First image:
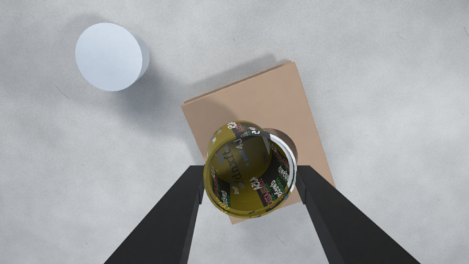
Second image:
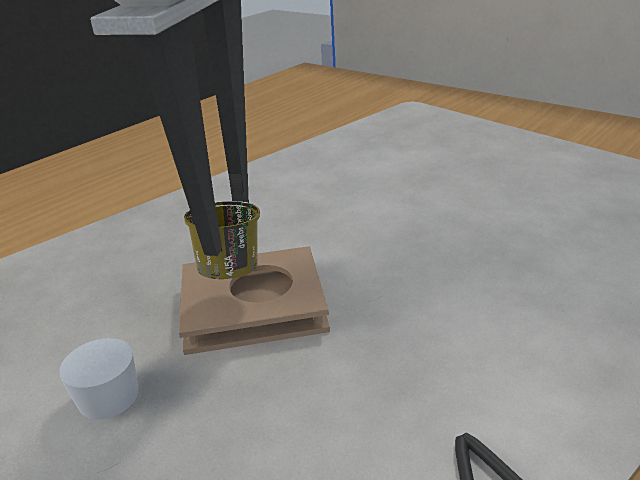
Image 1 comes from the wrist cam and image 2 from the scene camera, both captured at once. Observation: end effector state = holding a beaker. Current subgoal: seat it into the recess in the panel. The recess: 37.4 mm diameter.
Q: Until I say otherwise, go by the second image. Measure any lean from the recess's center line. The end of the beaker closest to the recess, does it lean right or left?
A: It leans left.
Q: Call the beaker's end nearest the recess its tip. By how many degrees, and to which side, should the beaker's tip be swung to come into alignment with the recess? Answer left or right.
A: 3.6 degrees, right
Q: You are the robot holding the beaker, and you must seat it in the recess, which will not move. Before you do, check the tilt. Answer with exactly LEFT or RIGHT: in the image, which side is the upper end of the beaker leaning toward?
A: RIGHT
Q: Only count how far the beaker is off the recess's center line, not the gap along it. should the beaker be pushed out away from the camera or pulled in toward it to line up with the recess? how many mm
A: pushed out away from the camera, 10 mm
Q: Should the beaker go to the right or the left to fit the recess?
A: It should go to the right.
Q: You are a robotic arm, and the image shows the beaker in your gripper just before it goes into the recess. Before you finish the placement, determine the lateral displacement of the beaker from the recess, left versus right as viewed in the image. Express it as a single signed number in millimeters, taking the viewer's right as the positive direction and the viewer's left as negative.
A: -17 mm
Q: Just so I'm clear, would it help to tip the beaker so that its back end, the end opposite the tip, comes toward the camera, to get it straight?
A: Yes
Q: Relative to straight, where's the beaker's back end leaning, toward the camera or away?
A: It's leaning away from the camera.
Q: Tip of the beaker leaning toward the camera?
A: Yes
